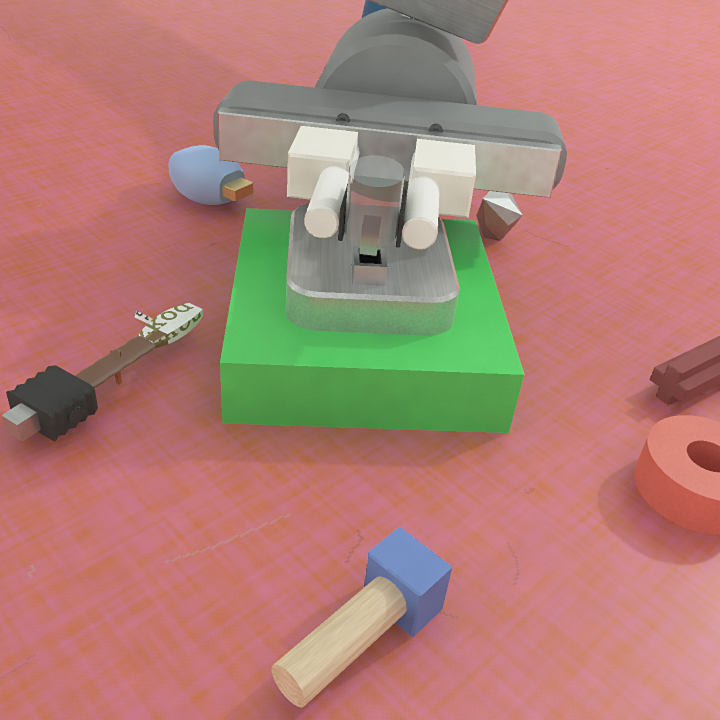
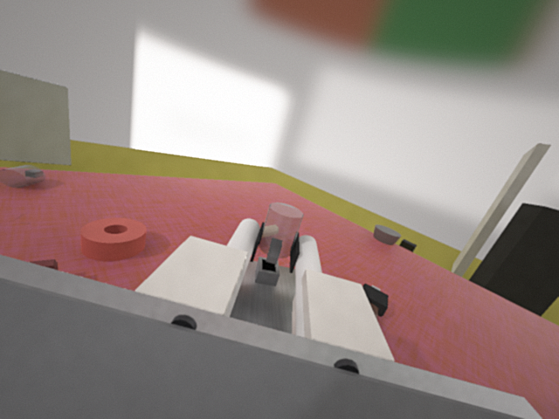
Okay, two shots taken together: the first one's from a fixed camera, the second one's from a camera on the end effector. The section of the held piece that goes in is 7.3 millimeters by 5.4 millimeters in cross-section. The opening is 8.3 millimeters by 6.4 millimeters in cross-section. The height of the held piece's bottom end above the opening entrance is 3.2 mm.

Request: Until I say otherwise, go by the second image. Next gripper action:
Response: Swing the held piece's tail end 2.3 deg nearer to the camera, pivoting on its tip. Turn it 8.1 deg anticlockwise, as seen from its tail end. Move the held piece 1 mm nearer to the camera. Then push it straight in.
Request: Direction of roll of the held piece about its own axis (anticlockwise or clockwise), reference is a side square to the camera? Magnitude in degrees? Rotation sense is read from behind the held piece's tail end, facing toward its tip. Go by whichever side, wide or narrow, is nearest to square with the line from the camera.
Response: Unclear from this view: somewhere between 14.0 deg clockwise and 15.0 deg anticlockwise. I'd look again from closer, or from another side.
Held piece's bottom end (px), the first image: (369, 248)
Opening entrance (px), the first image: (370, 256)
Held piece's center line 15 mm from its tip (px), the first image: (373, 206)
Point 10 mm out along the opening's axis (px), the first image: (372, 228)
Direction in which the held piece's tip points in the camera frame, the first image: [-0.08, 0.76, 0.64]
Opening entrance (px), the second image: (268, 265)
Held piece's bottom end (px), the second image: (271, 259)
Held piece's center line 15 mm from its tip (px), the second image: (279, 232)
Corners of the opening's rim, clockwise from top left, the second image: (262, 259), (274, 261), (275, 271), (262, 269)
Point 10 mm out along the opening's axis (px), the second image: (274, 248)
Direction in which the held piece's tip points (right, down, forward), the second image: [-0.27, 0.92, 0.28]
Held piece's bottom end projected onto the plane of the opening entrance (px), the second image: (270, 264)
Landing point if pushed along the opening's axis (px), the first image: (368, 257)
